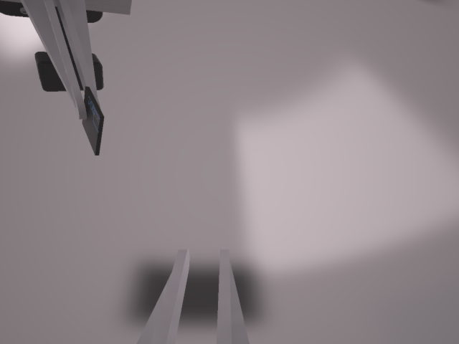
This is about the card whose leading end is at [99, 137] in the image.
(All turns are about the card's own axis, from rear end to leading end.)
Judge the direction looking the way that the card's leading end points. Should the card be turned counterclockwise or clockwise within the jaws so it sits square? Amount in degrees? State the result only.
Clockwise, 9°
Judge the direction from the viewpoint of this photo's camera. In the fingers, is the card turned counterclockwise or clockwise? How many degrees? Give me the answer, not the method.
Clockwise, 9°
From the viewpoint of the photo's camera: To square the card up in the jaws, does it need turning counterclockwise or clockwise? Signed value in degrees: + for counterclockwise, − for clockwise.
9
